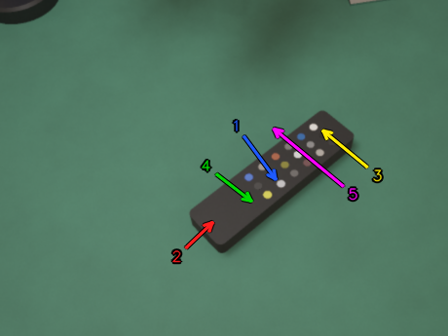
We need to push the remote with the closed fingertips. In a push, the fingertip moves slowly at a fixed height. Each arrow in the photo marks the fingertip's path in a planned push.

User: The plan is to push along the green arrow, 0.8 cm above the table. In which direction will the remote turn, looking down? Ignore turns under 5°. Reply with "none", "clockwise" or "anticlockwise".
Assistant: anticlockwise

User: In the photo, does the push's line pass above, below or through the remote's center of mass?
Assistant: Below it

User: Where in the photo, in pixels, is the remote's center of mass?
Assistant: (274, 177)

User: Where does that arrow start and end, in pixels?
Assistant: From (216, 174) to (251, 200)
